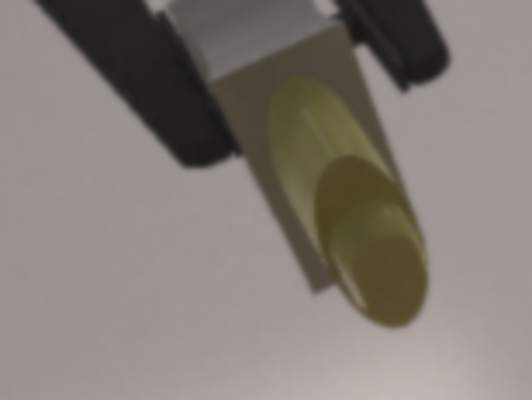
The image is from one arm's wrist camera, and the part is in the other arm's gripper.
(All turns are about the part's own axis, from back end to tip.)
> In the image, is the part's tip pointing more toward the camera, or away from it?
toward
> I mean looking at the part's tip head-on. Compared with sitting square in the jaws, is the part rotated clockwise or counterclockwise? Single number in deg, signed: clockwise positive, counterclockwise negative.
-6
